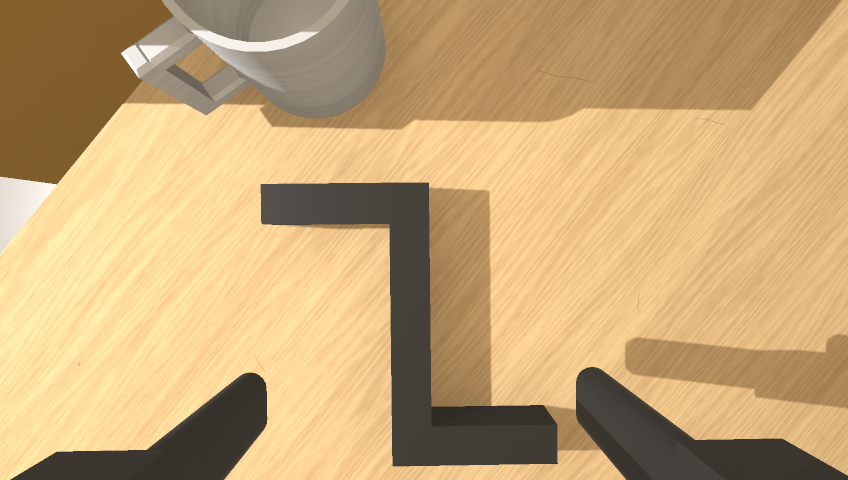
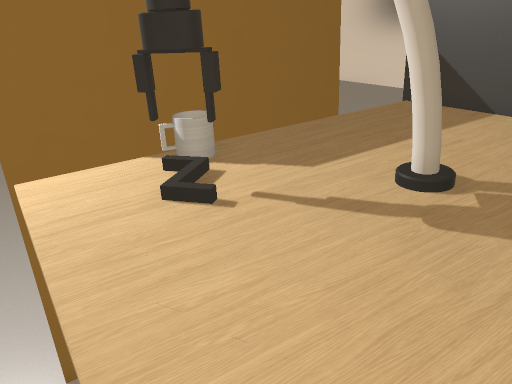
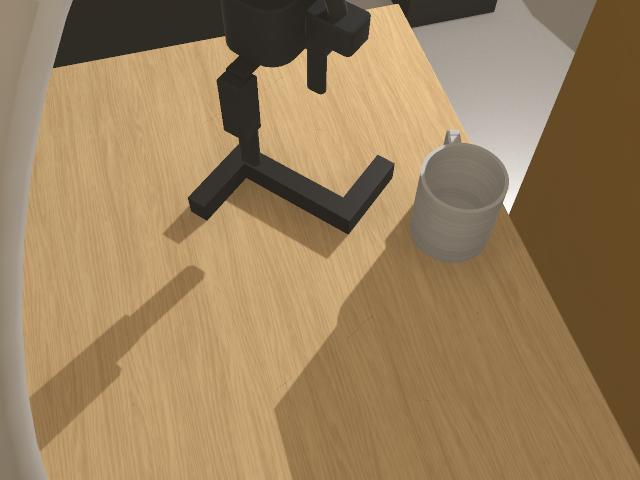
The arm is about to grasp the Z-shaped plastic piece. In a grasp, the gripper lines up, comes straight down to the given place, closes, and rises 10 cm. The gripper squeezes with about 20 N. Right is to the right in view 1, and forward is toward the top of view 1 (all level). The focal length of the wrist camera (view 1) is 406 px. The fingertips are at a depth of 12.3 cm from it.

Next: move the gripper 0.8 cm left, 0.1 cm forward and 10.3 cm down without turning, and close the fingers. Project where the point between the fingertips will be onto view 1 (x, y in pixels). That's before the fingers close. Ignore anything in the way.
[406, 321]

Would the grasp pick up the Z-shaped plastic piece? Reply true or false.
true

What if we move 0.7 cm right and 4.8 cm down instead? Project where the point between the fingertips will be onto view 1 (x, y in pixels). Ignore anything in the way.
[437, 352]

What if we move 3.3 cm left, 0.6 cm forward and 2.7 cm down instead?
[332, 353]

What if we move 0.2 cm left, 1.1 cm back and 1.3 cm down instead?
[416, 415]

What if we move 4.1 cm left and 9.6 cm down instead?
[344, 326]

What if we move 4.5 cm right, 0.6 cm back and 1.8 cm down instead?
[550, 393]

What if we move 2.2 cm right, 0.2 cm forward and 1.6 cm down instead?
[484, 373]
